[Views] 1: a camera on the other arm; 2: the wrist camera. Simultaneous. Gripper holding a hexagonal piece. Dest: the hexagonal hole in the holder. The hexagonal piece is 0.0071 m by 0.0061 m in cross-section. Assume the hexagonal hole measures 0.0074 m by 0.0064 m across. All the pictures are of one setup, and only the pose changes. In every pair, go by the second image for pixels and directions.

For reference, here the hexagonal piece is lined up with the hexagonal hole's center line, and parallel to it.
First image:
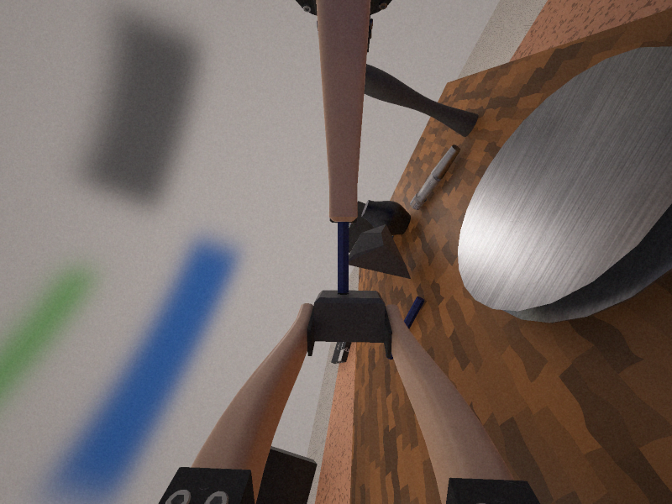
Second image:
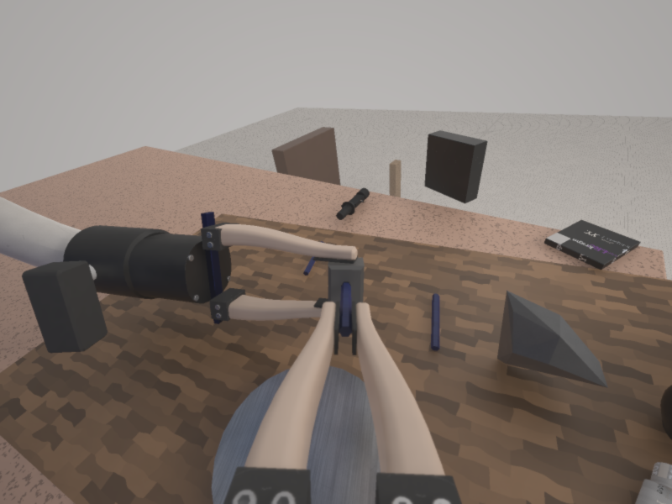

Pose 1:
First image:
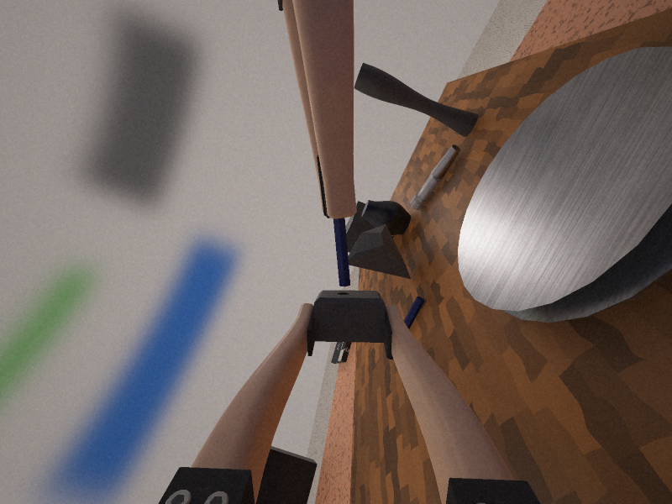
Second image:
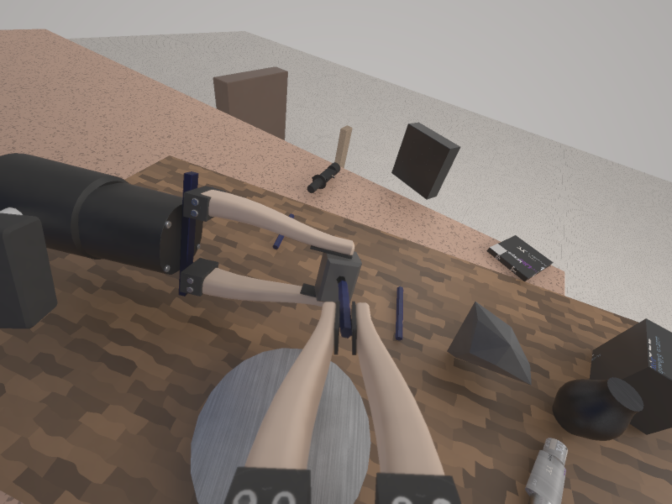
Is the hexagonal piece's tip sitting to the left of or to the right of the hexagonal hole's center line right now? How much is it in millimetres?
right, 0.2 mm
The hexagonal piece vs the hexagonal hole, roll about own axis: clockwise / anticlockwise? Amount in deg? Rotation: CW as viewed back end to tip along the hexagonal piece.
clockwise, 0.9°
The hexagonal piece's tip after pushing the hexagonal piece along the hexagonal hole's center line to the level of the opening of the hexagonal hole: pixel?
[341, 281]
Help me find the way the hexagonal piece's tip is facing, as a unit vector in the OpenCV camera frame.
[-0.01, -0.30, 0.95]

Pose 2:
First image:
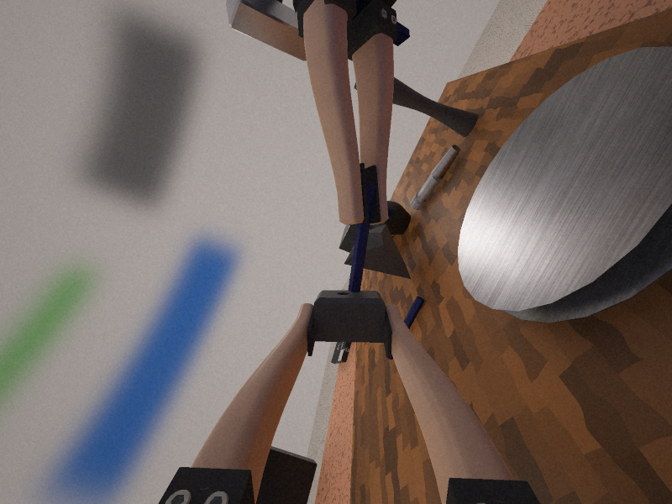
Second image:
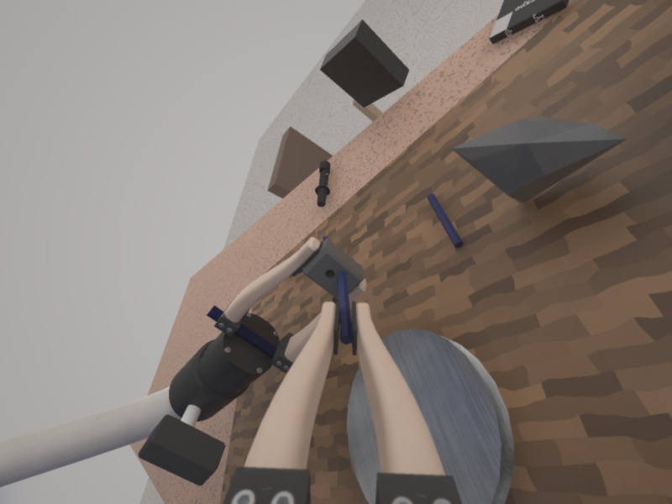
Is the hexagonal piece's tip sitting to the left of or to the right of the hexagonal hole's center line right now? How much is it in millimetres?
right, 8.2 mm
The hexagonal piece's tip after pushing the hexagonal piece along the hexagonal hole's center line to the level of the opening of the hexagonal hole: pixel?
[341, 274]
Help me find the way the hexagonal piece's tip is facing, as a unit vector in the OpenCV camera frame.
[-0.03, -0.50, 0.87]
